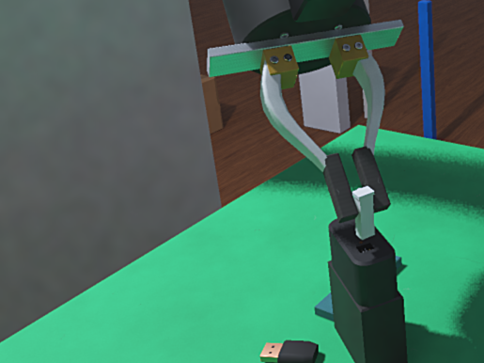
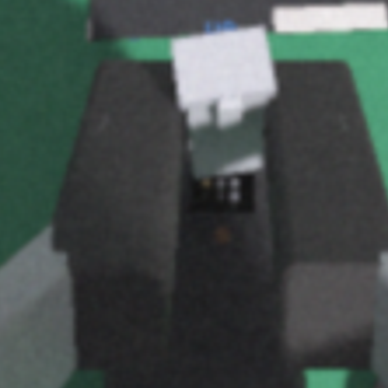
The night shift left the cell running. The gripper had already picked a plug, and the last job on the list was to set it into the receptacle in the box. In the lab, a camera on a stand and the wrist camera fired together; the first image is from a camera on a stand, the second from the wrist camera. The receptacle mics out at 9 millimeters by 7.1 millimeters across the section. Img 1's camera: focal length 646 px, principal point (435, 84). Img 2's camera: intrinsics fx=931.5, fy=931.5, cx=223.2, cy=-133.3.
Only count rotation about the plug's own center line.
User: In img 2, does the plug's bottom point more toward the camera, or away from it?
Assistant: Away
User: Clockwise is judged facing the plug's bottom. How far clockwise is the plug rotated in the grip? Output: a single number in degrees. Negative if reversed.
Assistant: 9
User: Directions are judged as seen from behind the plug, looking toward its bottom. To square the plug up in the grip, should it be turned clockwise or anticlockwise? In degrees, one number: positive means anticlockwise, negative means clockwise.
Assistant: -9
